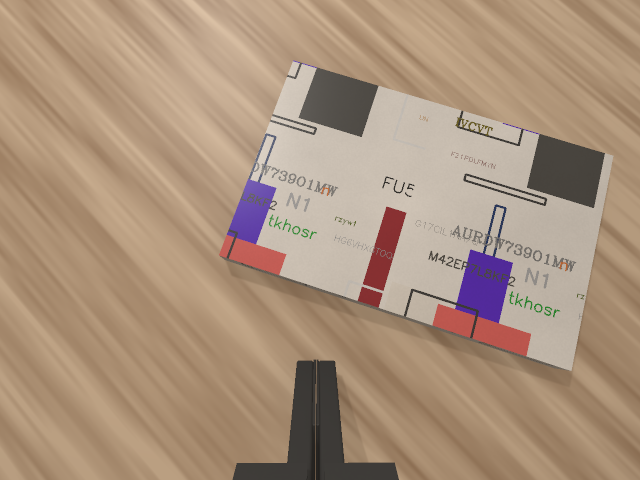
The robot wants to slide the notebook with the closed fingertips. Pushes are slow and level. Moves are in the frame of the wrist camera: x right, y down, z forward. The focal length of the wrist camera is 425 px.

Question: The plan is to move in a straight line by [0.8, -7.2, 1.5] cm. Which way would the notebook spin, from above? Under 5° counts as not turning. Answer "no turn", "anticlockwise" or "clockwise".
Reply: clockwise
